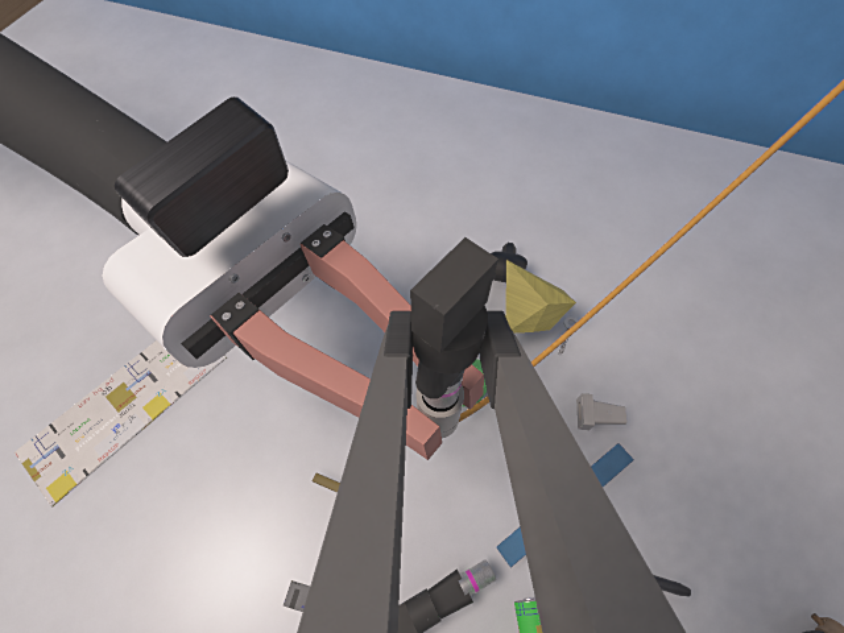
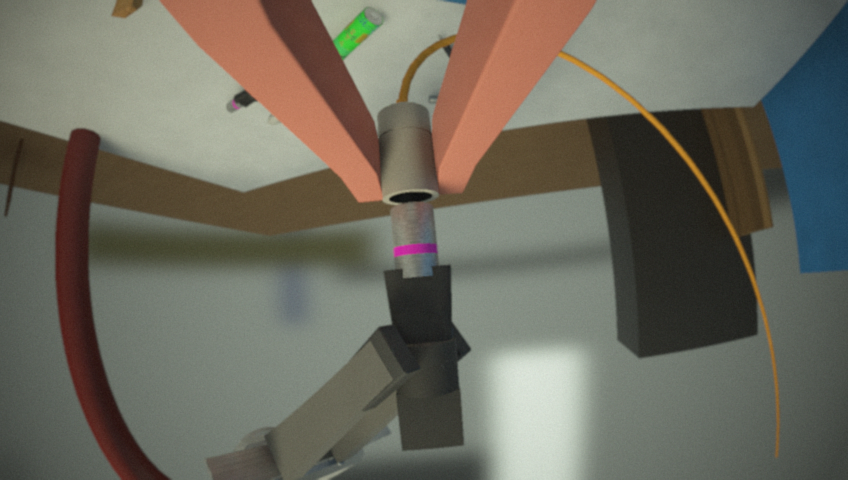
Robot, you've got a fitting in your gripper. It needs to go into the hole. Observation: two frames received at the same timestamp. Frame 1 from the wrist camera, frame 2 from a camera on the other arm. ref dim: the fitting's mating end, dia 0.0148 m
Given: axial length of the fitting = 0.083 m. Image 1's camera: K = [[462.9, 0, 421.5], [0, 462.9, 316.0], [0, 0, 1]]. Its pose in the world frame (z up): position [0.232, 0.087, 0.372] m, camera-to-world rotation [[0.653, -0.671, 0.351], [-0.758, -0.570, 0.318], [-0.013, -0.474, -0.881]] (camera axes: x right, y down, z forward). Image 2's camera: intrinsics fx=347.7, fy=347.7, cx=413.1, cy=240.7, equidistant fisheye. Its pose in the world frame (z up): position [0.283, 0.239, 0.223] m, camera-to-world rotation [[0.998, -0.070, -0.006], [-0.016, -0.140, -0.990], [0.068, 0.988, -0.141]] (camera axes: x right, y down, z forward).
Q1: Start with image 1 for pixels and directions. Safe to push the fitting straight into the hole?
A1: Yes. It's lined up and straight, so guide it straight in.
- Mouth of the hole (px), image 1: (440, 394)
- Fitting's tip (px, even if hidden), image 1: (440, 391)
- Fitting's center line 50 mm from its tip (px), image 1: (447, 335)
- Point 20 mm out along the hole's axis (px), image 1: (442, 375)
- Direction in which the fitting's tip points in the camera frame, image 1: [-0.01, 0.48, 0.88]
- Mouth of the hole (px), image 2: (410, 197)
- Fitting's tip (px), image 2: (411, 207)
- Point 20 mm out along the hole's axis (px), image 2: (416, 255)
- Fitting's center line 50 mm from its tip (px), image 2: (424, 353)
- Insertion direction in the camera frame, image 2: [-0.09, -0.99, 0.14]
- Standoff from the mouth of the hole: 3.4 mm
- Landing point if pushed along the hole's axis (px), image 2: (410, 197)
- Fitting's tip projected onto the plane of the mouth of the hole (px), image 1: (440, 393)
